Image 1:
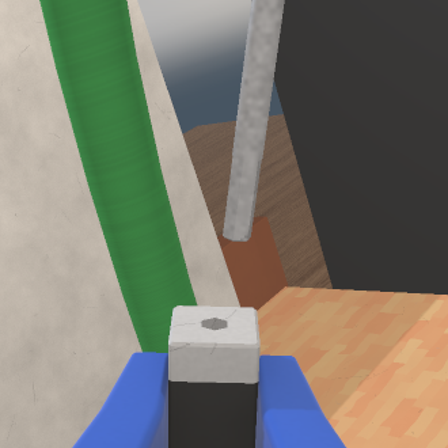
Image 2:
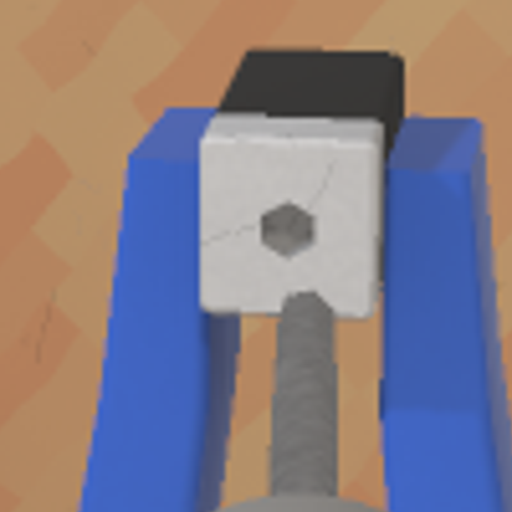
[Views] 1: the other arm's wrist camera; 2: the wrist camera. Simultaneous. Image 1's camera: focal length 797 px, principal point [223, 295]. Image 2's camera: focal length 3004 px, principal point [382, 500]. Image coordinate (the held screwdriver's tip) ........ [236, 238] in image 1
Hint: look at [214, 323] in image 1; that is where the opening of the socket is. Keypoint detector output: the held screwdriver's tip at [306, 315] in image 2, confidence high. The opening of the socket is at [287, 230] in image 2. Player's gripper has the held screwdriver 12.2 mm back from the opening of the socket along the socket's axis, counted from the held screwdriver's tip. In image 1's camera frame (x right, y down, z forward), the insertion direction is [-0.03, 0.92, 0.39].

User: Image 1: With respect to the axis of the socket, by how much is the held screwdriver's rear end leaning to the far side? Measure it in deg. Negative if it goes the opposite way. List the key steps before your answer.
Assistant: Tip at [236, 238]
20 mm back along its center line: [259, 68]
If it were straight, that would be at [242, 68]
The difference has a component of 0.8 px to the far side
At about 1.16 px/mm, that's 0.8 / 1.16 = 0.7 mm
Its rear end leans asin(0.7 / 20) = 2° that way, so its tip points to the near side
Answer: 2

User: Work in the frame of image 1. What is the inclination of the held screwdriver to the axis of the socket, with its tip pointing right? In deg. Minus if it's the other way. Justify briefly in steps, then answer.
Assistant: Tip at [236, 238]
20 mm back along its center line: [259, 68]
If it were straight, that would be at [242, 68]
The difference has a component of 16.7 px right
At about 8.94 px/mm, that's 16.7 / 8.94 = 1.9 mm
Its rear end leans asin(1.9 / 20) = 5° that way, so its tip points left
Answer: -5

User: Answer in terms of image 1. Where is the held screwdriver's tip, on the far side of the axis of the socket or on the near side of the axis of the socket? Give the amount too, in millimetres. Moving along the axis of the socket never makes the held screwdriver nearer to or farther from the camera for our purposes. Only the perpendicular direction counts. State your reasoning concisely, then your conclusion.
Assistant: Image 1: tip at [236, 238], socket at [214, 323]
Image 2: tip at [306, 315], socket at [287, 230]
Let g be the gap along the axis, d the offset away from image 1's camera, and s the offset to the right in image 1
s ≈ 2.4 mm
In image 1 it looks 10.4 mm out along the axis: 0.91 g + 0.42 d - 0.01 s = 10.4
In image 2 it looks 4.4 mm out along the axis: 0.31 g - 0.91 d - 0.29 s = 4.4
Solving: g = 12.1 mm, d = -1.5 mm
Answer: 1.5 mm to the near side

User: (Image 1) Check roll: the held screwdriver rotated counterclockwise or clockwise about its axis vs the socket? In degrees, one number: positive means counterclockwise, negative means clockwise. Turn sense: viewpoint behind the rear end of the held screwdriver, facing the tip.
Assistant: -15
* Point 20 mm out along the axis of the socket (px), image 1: [218, 171]
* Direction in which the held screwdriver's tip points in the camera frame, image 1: [-0.12, 0.93, 0.36]
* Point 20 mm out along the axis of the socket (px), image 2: [251, 331]
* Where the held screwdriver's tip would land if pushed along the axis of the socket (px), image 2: [325, 254]
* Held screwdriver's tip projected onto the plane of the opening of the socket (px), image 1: [233, 329]
